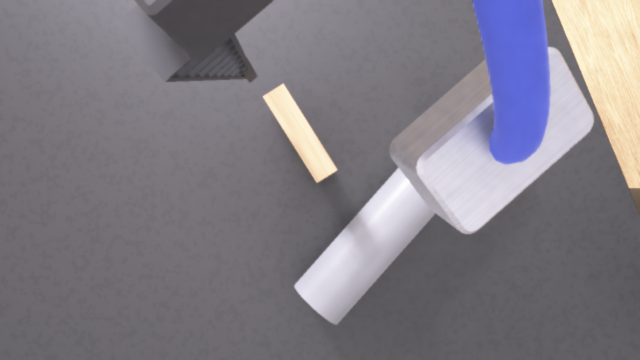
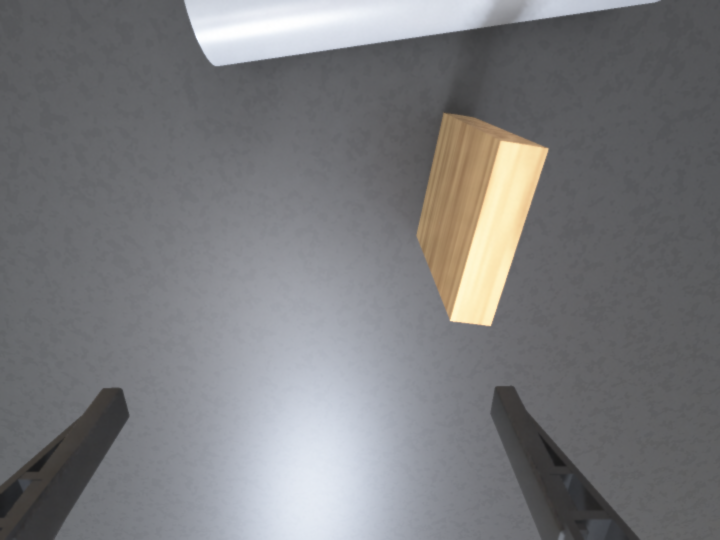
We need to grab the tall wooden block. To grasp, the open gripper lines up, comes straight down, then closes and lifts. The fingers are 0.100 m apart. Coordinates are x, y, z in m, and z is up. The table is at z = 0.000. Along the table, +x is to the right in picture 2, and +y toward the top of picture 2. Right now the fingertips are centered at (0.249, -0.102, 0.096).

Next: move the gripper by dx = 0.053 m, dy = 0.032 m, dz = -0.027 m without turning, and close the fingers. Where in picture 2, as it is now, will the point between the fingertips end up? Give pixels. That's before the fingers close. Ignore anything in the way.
(488, 252)

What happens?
It's held firmly, and lifts cleanly.

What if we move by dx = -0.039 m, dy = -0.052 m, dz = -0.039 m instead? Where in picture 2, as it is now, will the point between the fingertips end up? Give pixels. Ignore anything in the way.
(227, 435)

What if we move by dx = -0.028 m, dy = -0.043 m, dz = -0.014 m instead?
(238, 472)

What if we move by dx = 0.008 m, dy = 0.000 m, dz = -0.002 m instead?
(340, 394)

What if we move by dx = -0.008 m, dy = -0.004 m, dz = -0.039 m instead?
(297, 334)
